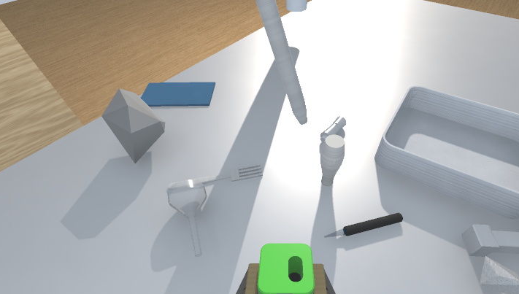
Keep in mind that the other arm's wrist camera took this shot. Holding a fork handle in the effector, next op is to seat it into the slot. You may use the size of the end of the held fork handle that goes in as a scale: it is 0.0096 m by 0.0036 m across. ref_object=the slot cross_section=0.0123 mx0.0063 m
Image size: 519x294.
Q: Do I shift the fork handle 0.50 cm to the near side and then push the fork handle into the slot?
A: Not yet. Tilt the fork handle's rear end 18° right, pivoting on its leading end. Roll it 2° clockwise, as seen from its rear end. Then make that move, and push it straight in.
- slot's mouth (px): (295, 268)
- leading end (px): (303, 119)
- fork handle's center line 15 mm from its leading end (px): (286, 66)
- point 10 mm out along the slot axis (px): (296, 255)
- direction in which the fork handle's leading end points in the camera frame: [0.31, 0.73, 0.61]
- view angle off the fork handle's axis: 63°
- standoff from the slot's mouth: 6.84 cm
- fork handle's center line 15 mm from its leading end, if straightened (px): (305, 63)
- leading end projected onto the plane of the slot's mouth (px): (296, 258)
